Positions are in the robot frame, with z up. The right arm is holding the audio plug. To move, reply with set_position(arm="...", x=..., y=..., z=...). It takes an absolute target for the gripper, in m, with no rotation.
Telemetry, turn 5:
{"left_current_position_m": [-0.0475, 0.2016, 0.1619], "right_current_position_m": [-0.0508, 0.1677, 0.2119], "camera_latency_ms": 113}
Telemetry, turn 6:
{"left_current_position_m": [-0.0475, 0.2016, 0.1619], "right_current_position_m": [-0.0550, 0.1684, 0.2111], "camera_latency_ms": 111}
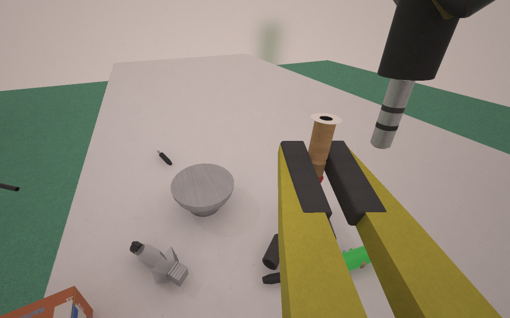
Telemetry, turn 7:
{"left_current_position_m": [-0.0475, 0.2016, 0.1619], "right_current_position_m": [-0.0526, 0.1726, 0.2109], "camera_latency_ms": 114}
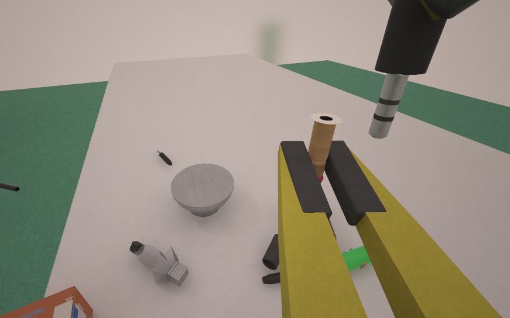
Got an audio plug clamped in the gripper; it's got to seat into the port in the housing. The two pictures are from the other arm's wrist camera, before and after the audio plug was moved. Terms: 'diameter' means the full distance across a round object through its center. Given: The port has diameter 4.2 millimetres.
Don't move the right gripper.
set_position(arm="right", x=-0.0526, y=0.1726, z=0.2109)

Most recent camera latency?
114 ms
